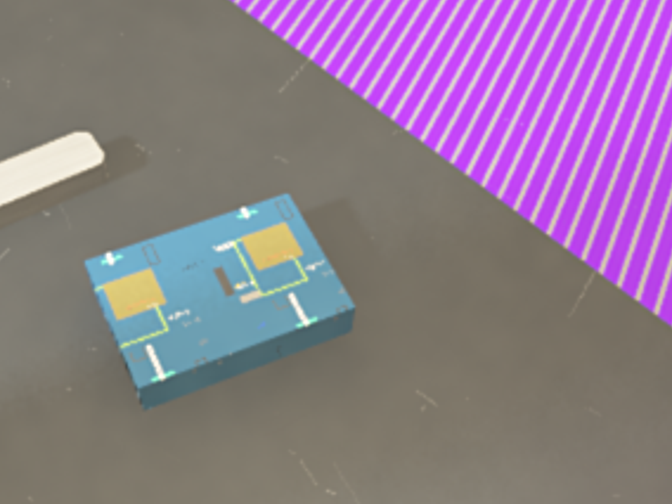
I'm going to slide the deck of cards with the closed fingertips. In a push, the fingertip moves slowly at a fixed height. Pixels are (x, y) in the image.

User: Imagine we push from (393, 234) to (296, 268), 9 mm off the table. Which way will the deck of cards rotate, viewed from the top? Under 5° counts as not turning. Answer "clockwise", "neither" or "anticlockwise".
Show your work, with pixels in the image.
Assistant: In the image, it goes mostly left.
The center of mass is at (219, 296).
The push's line passes through the center of mass.
Pushing left, through the center of mass, slides it with almost no turn.
Answer: neither
